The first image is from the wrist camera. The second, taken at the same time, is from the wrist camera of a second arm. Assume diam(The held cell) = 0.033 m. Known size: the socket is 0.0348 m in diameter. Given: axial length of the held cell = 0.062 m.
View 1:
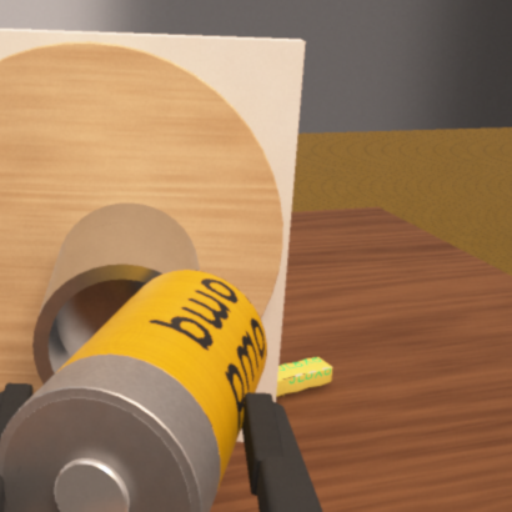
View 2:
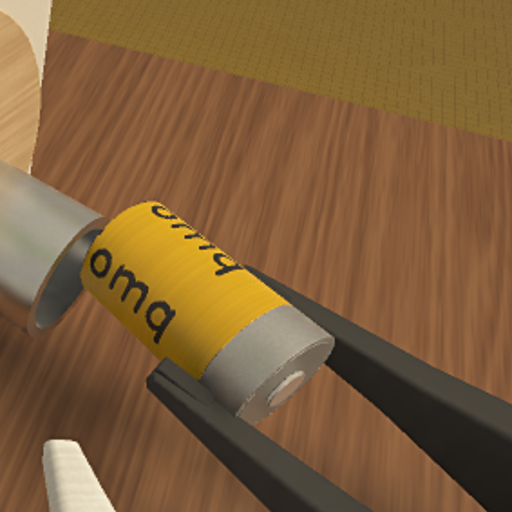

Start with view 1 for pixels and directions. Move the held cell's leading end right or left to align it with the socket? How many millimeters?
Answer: Left, 16.4 mm
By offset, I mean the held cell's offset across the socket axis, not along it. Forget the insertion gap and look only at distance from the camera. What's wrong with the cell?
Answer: Too close to the camera.
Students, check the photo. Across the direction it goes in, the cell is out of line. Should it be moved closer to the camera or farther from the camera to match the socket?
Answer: Farther
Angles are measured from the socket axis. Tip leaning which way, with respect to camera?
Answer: Away from the camera.
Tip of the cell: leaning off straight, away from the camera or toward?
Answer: Away
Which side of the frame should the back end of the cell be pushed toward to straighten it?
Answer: Right
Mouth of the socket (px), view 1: (122, 348)
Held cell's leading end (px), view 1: (193, 340)
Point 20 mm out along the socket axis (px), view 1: (118, 394)
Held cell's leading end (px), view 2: (123, 248)
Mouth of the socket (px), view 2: (70, 279)
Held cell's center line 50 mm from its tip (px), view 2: (249, 358)
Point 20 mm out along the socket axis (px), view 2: (125, 314)
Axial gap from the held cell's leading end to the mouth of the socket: 7.2 mm
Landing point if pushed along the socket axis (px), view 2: (104, 237)
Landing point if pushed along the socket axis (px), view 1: (192, 326)
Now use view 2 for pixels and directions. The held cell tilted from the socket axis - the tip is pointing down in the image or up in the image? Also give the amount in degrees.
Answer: Up, 10°
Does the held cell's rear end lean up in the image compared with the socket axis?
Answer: No
